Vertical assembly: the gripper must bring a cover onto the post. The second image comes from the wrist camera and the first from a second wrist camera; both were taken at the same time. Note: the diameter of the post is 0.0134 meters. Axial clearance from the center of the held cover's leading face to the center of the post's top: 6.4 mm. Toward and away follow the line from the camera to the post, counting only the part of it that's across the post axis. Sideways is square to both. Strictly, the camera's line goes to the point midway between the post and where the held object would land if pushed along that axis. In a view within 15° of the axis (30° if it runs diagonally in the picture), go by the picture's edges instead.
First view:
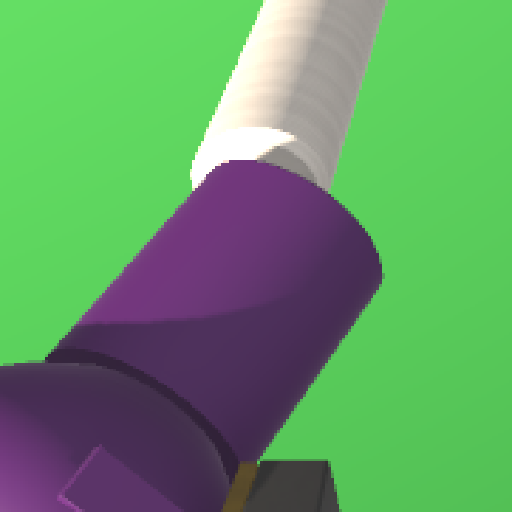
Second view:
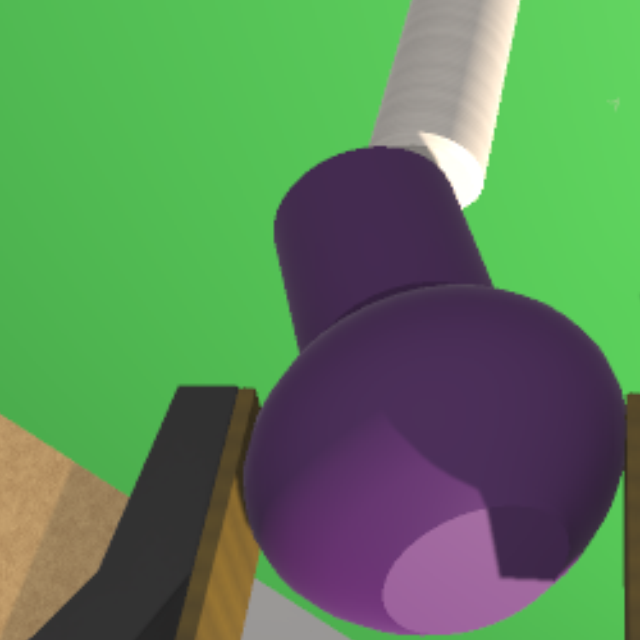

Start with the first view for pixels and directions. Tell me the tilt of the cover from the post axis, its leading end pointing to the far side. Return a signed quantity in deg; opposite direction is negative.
-19
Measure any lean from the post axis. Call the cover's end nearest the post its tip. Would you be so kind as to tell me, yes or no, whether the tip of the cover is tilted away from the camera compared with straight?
No
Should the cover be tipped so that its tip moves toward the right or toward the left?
Its tip should move toward the left.
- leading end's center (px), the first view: [294, 231]
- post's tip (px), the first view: [258, 187]
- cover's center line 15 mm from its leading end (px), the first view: [192, 360]
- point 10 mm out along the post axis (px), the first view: [232, 258]
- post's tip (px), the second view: [422, 180]
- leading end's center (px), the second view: [366, 219]
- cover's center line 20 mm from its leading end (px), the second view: [407, 349]
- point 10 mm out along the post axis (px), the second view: [404, 251]
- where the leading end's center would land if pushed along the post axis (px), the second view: [378, 175]
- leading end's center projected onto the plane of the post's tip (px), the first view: [308, 187]
